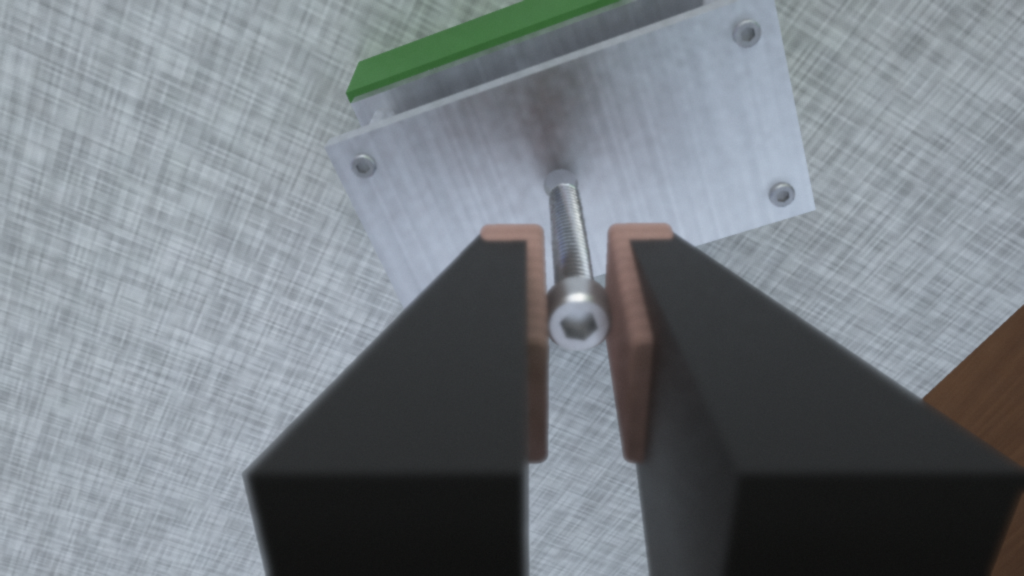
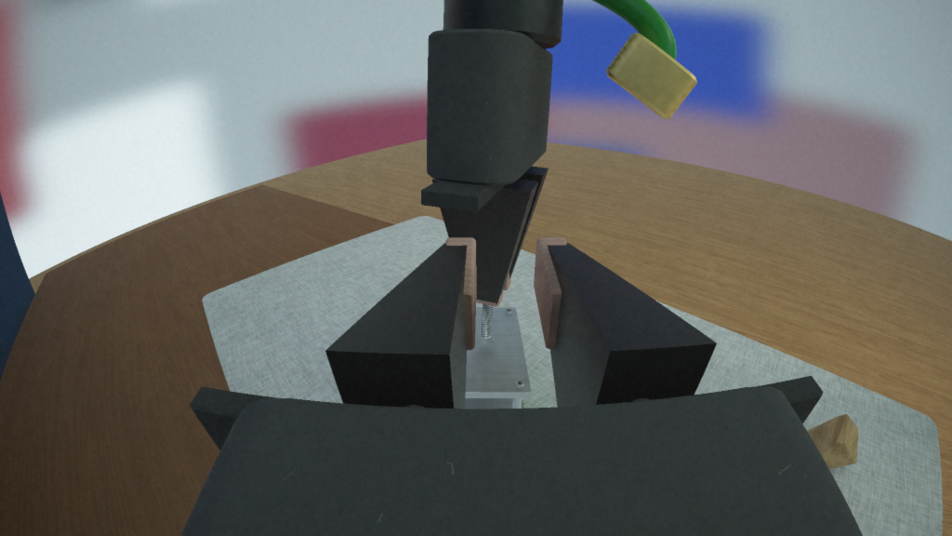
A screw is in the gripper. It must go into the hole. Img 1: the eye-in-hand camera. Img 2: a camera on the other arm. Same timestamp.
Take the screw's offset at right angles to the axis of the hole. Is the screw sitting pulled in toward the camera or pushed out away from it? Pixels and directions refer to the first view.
Pushed out away from the camera, 0.7 mm.
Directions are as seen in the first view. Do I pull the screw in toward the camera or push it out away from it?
Pull it in toward the camera, 0.7 mm.
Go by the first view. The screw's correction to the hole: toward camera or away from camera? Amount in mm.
Toward camera, 0.7 mm.
